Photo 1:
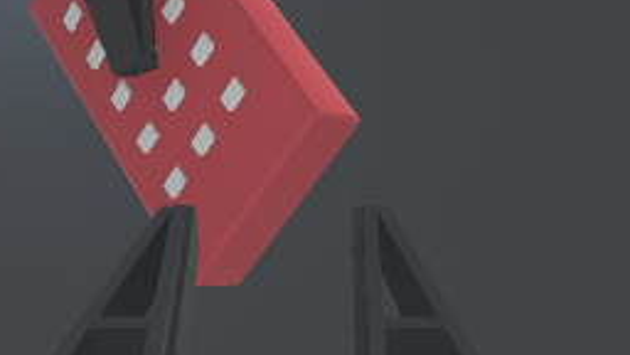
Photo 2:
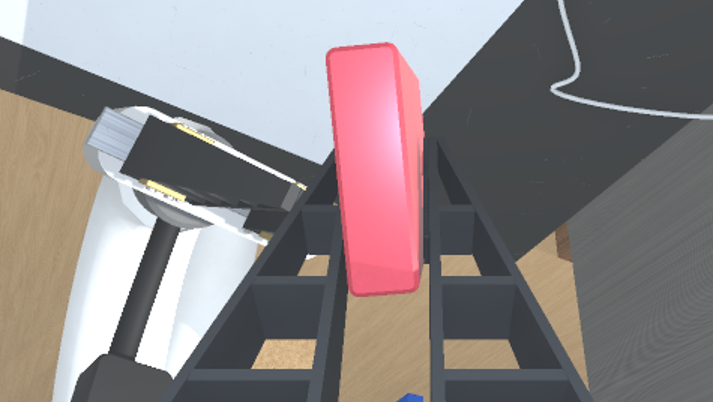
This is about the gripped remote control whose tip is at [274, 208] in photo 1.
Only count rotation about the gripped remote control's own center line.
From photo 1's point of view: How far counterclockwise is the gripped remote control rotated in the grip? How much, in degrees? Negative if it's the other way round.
-5
